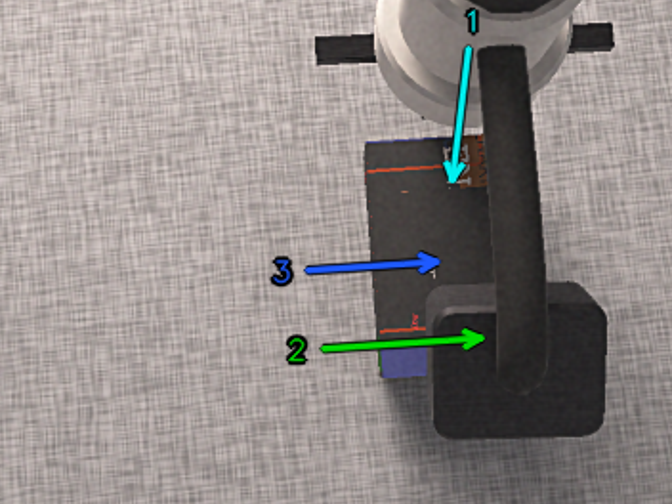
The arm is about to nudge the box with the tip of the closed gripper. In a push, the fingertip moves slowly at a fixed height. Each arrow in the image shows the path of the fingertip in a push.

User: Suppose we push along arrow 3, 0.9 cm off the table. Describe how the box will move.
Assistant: It slides along with almost no turn.
